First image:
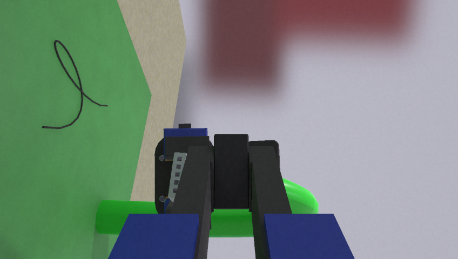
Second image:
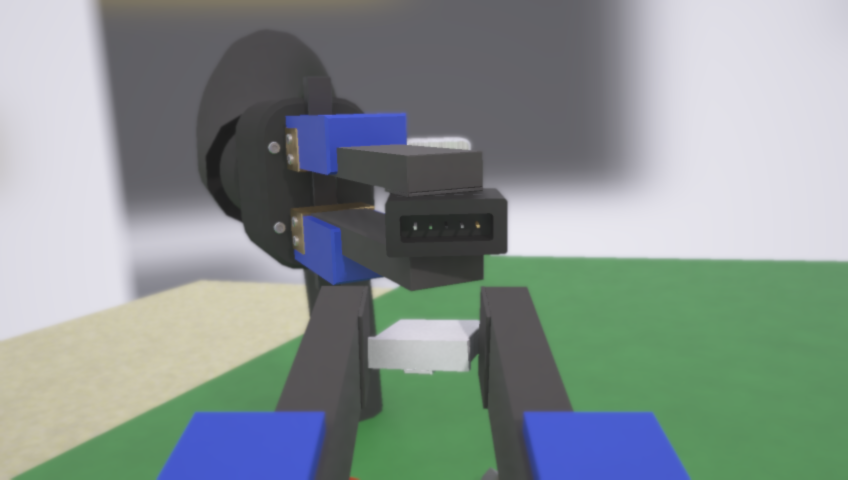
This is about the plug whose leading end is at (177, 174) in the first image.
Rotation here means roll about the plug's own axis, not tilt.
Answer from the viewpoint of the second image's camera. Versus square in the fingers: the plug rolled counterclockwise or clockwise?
counterclockwise
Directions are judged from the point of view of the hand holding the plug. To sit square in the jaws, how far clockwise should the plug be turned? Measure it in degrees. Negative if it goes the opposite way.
4
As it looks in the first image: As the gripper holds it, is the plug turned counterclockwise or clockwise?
clockwise
